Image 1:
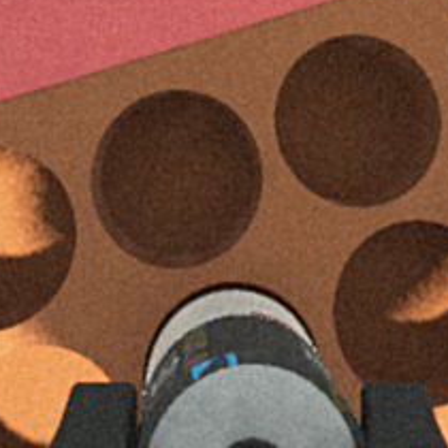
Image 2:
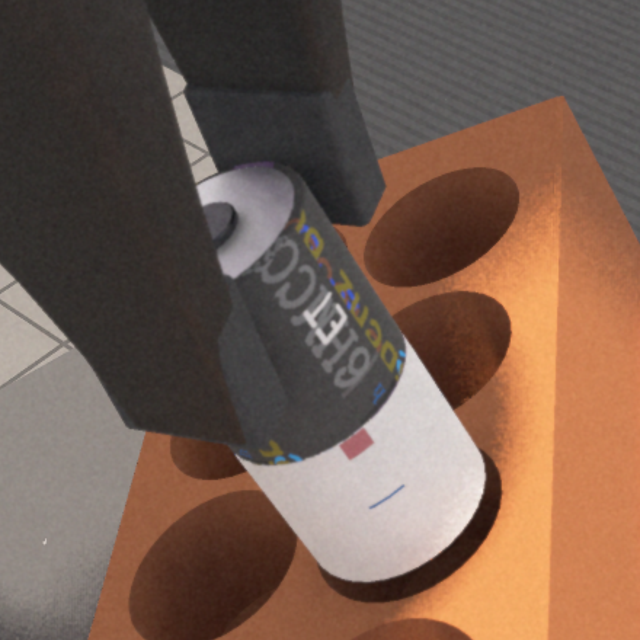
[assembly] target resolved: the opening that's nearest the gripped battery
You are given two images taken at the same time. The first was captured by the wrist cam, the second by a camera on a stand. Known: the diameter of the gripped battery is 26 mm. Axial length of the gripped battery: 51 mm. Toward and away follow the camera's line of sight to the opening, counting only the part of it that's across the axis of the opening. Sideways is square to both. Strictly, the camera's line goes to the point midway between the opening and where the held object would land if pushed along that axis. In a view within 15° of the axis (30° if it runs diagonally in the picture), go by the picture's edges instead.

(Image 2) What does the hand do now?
It's lined up and straight, so slide it straight in.
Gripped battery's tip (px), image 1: (233, 382)
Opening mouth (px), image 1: (232, 377)
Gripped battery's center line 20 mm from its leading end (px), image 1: (239, 414)
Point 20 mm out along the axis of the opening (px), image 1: (238, 408)
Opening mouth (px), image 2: (407, 517)
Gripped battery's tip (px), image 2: (396, 503)
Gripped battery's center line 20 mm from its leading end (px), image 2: (326, 404)
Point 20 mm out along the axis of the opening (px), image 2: (337, 420)
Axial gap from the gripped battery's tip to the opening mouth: 3.2 mm
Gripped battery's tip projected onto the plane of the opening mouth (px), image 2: (407, 518)
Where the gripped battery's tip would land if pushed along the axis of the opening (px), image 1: (232, 377)
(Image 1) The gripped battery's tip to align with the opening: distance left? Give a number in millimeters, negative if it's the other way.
-0.1
